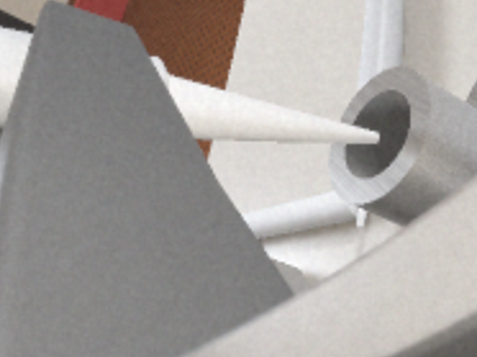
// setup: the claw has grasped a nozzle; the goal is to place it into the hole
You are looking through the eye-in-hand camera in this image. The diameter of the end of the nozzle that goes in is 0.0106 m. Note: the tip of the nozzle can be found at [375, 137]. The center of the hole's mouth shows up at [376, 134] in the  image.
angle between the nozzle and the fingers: 91.9 degrees
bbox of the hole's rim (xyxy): [345, 90, 410, 179]
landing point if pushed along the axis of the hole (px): [377, 138]
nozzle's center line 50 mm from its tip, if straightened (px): [154, 22]
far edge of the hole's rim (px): [353, 121]
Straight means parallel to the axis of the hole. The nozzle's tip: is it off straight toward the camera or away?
Away, by 3.0°.
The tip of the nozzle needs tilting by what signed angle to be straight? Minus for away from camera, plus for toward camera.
+3.0°
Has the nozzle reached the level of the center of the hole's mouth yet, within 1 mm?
yes
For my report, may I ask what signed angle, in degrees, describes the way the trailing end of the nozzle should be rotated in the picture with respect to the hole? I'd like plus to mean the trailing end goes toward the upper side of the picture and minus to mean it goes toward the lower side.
+14.8°
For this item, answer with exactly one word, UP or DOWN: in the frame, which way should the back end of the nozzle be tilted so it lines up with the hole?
UP
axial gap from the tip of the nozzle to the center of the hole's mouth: 0.0004 m
